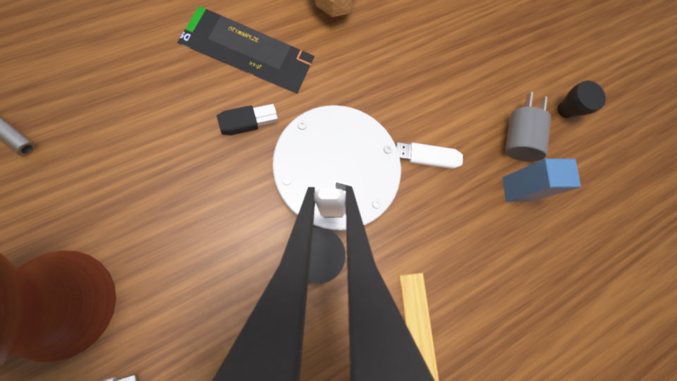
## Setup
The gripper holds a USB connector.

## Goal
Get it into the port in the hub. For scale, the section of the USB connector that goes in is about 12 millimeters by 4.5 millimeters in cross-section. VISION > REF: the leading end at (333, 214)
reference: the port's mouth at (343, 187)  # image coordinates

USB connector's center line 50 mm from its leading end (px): (329, 195)
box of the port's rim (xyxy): [334, 181, 352, 192]
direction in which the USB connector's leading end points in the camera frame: [0.03, 0.25, 0.97]
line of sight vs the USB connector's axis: 11 deg
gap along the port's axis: 23 mm
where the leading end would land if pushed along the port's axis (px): (328, 219)
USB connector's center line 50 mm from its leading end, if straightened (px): (348, 197)
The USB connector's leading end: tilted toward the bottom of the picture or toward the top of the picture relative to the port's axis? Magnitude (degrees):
down, 1 deg
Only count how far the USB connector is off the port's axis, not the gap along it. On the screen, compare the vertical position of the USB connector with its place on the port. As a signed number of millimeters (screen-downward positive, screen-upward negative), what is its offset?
+23 mm
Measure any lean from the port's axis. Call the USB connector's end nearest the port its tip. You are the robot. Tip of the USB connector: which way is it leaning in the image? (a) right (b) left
a
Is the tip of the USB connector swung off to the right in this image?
Yes.
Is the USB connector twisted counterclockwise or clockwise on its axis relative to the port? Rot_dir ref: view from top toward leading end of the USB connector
counterclockwise
